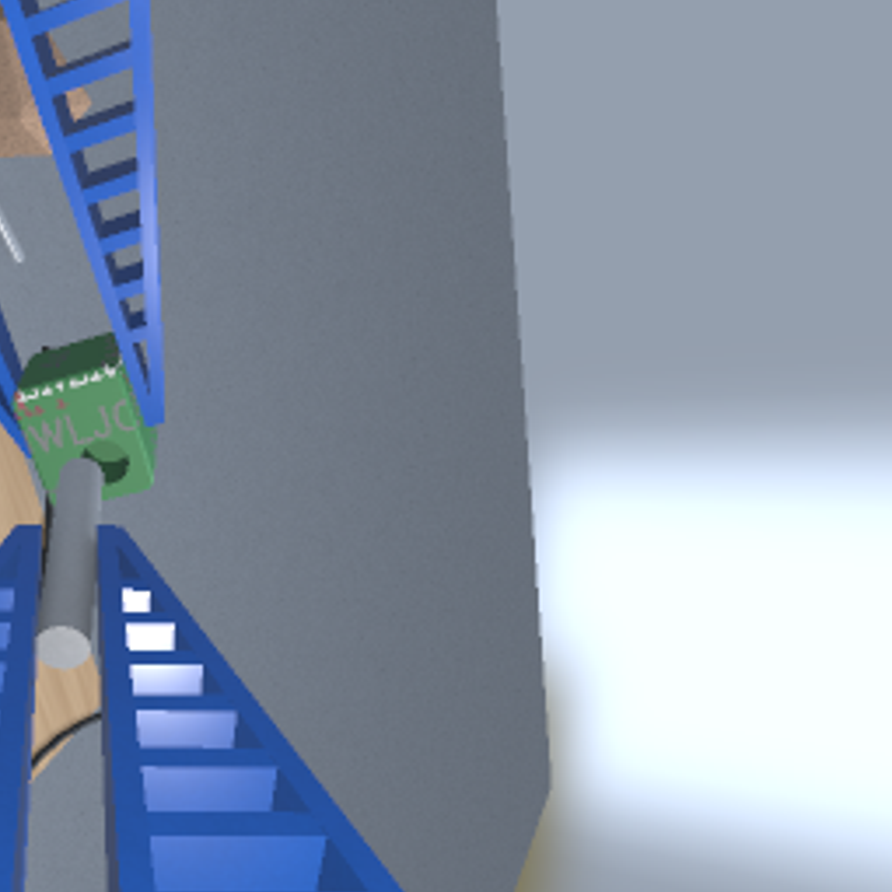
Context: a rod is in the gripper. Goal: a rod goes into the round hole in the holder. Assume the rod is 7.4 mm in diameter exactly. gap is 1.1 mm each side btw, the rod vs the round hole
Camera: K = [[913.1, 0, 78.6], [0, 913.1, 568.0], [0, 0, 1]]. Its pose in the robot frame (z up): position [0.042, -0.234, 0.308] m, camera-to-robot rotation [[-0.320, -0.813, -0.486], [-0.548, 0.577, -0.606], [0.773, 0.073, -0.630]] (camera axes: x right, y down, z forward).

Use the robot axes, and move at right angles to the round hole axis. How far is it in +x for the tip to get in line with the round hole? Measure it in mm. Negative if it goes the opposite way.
-9.7
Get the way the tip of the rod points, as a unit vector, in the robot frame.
[0.07, -0.86, -0.51]
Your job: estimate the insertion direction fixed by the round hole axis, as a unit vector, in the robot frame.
[0.00, -0.88, -0.48]
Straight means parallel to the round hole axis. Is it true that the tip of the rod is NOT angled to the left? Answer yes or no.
no
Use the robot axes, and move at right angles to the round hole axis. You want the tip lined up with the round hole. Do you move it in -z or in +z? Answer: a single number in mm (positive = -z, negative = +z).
1.1
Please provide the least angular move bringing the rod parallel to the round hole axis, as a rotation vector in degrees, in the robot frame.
[-2, 2, -3]
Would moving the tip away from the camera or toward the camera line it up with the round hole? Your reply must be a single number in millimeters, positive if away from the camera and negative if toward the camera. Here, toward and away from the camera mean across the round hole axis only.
9.1
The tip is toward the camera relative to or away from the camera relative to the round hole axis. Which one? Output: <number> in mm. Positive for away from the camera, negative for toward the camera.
-9.1
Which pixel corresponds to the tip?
(81, 476)
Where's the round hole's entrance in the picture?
(104, 462)
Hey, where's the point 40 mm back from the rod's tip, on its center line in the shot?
(64, 627)
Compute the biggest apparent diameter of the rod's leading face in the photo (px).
43 px
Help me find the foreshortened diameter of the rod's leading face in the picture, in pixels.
37 px
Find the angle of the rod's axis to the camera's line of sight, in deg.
31°
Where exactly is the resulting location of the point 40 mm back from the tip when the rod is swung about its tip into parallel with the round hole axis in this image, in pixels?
(49, 613)
